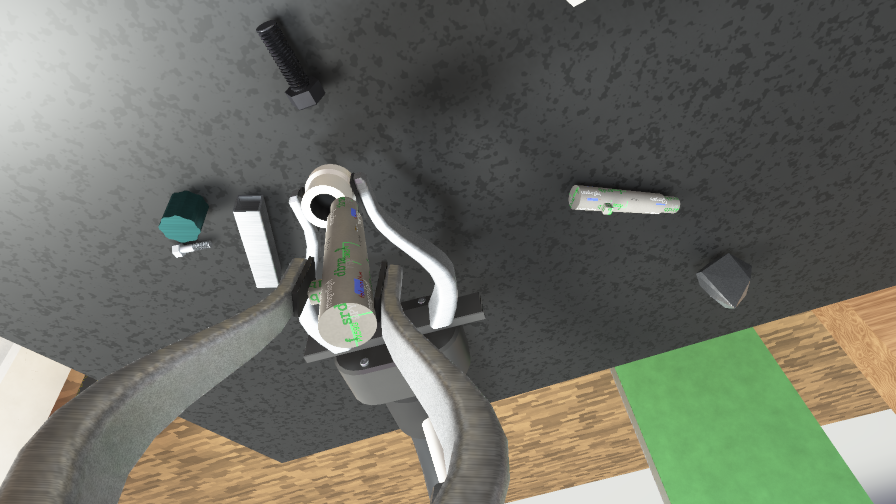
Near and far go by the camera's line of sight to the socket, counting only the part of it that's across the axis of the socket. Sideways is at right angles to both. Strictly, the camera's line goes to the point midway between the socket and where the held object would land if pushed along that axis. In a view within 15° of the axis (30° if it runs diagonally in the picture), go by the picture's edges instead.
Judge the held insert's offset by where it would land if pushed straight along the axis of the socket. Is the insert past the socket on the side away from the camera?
No
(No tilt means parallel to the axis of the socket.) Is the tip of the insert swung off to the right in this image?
No.
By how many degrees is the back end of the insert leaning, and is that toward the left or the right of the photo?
7°, toward the right.
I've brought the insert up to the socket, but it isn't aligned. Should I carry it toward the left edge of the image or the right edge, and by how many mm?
The left edge, 7.5 mm
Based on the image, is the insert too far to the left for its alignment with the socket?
No
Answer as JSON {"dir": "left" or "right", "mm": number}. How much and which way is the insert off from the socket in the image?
{"dir": "right", "mm": 7.5}
